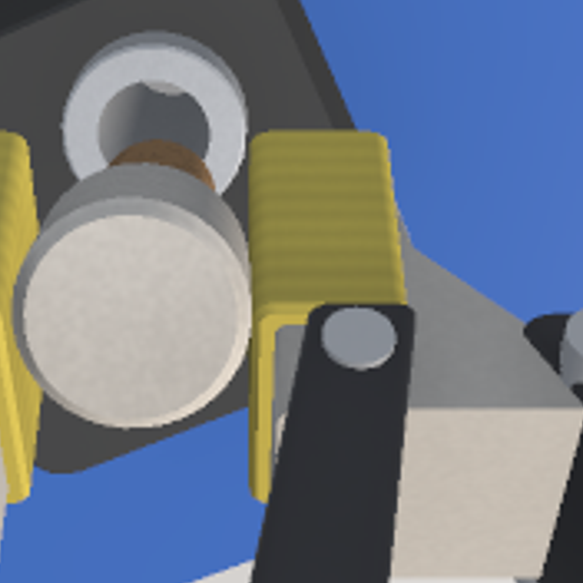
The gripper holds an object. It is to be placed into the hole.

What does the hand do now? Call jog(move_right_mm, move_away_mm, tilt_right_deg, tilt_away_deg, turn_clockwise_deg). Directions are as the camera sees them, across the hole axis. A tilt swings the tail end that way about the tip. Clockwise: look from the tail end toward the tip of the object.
jog(-1.6, 0.7, 0, 8, 0)
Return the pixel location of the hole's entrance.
(153, 134)
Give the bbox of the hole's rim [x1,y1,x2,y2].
[97, 80, 210, 187]
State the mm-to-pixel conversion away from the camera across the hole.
8.9
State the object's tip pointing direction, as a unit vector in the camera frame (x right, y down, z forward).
[0.00, -0.20, 0.98]
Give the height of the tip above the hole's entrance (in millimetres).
20 mm
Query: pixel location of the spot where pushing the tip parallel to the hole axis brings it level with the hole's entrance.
(169, 132)
